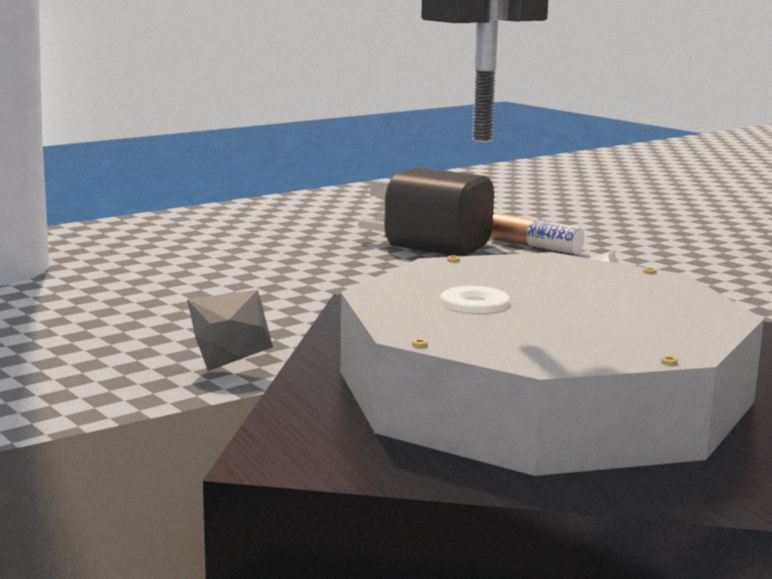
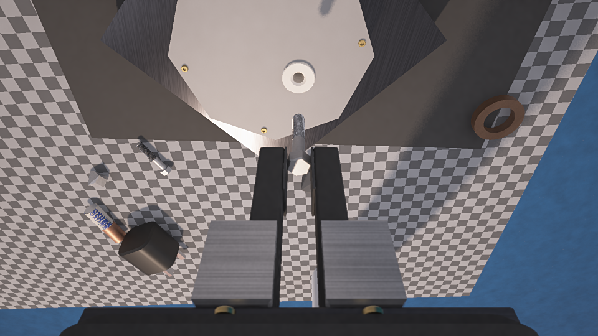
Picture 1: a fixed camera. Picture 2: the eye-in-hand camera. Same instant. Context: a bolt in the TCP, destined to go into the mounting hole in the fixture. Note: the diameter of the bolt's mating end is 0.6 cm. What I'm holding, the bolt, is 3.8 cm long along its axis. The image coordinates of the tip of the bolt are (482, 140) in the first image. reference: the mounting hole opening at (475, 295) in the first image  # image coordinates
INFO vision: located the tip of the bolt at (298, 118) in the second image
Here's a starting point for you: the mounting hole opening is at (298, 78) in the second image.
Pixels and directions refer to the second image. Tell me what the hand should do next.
It's lined up and straight, so push it straight in.
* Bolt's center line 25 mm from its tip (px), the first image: (486, 47)
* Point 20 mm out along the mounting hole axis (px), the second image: (298, 95)
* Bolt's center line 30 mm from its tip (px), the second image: (298, 155)
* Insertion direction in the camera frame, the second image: [0.00, -0.65, 0.76]
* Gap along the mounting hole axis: 44.6 mm
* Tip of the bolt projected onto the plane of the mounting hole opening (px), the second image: (298, 78)
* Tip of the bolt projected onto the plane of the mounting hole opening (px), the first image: (476, 295)
